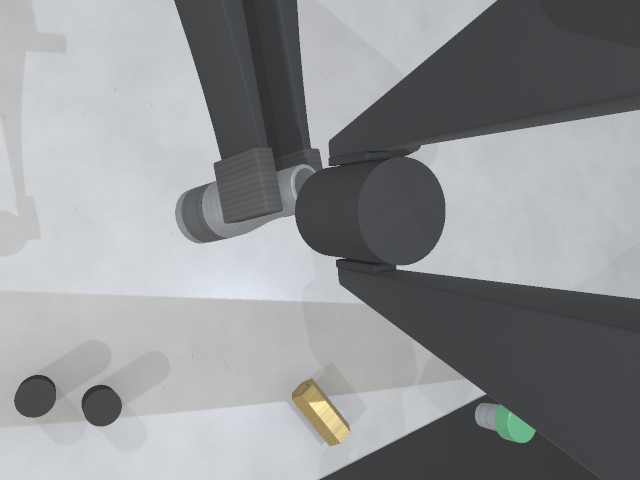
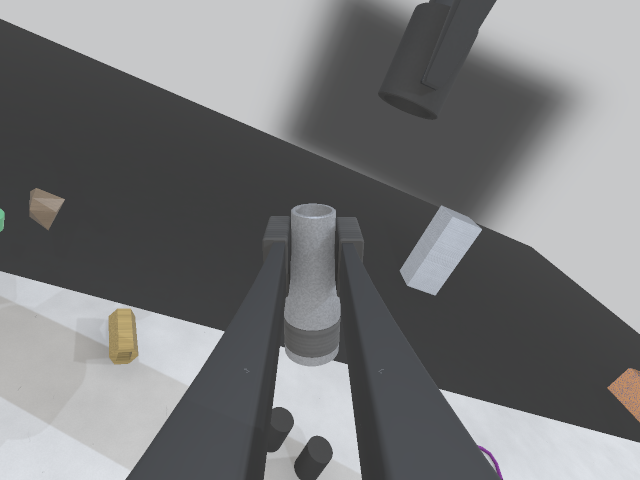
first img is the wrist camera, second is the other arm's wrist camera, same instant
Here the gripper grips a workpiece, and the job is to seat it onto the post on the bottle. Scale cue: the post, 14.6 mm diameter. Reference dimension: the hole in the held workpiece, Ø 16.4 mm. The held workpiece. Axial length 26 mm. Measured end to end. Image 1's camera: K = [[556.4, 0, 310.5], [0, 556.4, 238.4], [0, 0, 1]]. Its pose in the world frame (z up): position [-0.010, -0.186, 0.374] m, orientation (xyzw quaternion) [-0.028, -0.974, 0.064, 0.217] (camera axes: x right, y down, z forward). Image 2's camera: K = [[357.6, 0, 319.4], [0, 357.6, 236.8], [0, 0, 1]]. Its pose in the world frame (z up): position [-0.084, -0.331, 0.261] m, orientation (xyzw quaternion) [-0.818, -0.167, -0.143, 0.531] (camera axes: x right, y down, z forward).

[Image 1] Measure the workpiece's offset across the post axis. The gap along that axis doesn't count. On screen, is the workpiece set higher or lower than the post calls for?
lower
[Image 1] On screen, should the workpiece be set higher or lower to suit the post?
higher
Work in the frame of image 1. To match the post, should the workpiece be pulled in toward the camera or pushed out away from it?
Pushed out
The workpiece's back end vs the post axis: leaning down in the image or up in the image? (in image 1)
Down
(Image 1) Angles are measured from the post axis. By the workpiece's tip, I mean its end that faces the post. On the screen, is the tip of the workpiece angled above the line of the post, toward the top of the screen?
Yes
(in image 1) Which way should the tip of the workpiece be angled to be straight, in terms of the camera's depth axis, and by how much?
Toward the camera, 23°
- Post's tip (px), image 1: x=308, y=187
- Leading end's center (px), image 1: x=334, y=211
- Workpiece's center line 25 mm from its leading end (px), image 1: x=399, y=211
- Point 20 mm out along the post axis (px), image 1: x=359, y=173
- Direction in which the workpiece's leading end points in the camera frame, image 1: [-0.46, -0.04, 0.89]
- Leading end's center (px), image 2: x=406, y=106
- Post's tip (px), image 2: x=313, y=210
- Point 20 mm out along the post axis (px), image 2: x=314, y=147
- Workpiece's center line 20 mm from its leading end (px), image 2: x=435, y=43
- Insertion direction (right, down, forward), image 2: [-0.02, 0.92, 0.38]
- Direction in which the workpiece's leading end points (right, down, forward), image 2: [-0.39, 0.89, 0.23]
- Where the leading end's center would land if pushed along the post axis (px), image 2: x=396, y=201
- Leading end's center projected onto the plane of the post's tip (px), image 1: x=243, y=231
